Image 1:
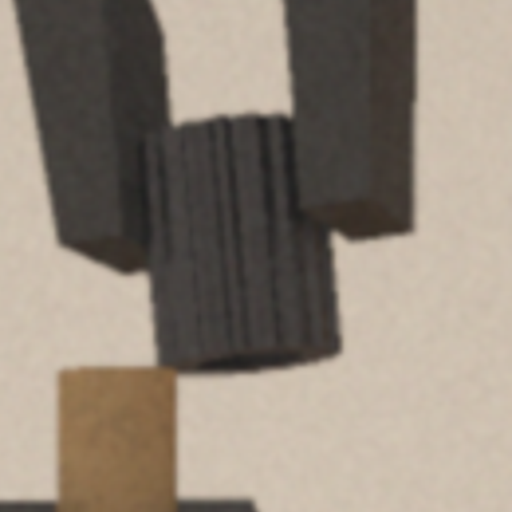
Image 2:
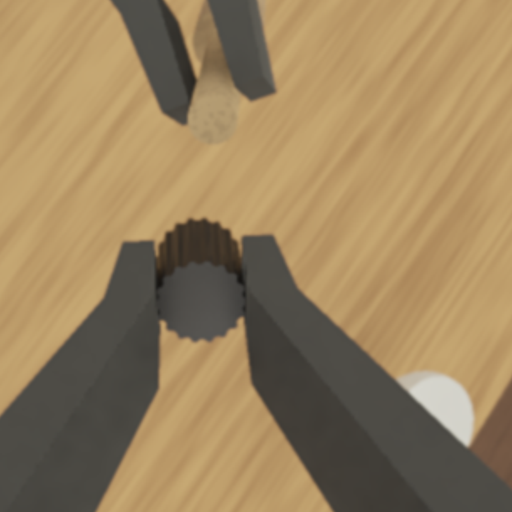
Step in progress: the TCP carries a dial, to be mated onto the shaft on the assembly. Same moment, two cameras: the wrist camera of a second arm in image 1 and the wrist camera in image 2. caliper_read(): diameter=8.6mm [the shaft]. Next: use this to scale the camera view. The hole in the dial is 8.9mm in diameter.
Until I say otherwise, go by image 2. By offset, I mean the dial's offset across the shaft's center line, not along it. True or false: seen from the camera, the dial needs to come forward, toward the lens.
True
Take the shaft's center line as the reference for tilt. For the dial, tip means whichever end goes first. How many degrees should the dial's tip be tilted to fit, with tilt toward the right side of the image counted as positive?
5°
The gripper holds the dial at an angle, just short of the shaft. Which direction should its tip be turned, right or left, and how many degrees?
Right, 5 degrees
